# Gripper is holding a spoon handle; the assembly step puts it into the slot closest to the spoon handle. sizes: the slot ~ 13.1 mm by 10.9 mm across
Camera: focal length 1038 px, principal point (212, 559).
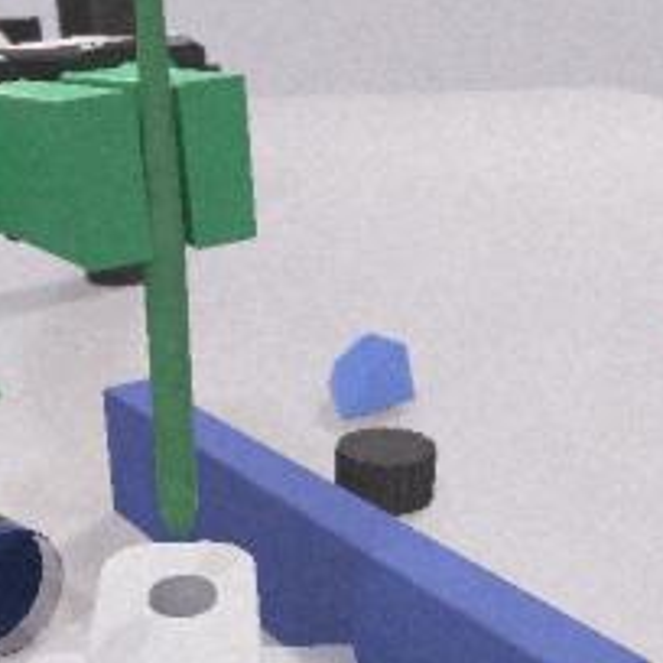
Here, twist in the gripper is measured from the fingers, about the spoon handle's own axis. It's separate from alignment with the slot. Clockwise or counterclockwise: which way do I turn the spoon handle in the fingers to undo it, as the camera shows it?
counterclockwise
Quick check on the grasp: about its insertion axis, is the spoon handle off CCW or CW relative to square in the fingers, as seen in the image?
CW
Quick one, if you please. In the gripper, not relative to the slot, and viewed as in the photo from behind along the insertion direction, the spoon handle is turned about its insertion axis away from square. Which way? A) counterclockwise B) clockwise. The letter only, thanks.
B
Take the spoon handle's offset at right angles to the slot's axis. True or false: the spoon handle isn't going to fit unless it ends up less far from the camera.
True
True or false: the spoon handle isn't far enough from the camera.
False
